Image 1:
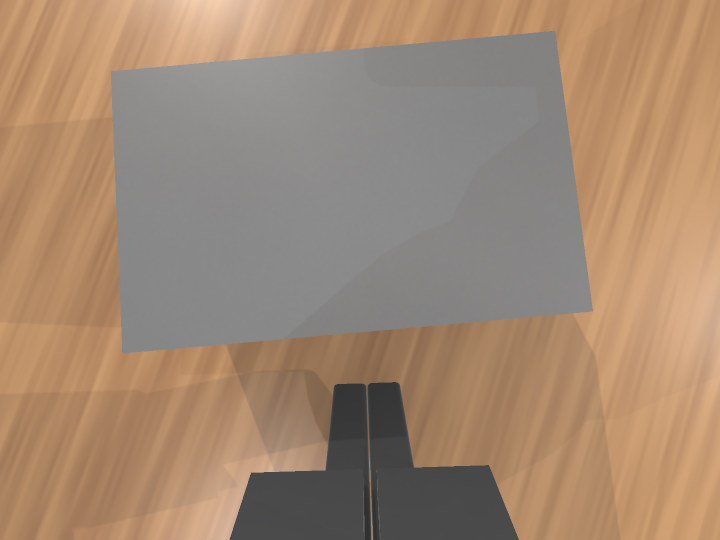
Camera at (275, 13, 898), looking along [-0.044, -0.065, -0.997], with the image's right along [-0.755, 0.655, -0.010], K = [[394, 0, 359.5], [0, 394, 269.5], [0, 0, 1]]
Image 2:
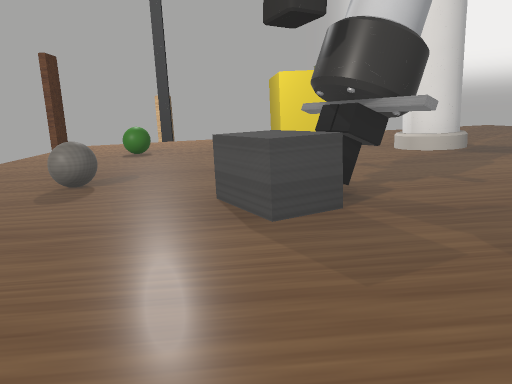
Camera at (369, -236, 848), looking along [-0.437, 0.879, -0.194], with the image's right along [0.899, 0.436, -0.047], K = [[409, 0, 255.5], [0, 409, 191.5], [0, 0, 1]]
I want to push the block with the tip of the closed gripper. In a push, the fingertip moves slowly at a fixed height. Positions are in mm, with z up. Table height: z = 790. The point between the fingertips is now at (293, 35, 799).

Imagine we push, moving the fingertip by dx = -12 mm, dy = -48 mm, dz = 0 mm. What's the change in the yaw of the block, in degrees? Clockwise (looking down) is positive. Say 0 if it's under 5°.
30

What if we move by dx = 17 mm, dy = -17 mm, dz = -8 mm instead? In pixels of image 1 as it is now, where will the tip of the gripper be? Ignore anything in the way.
(277, 397)

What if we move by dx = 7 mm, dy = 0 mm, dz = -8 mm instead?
(348, 421)
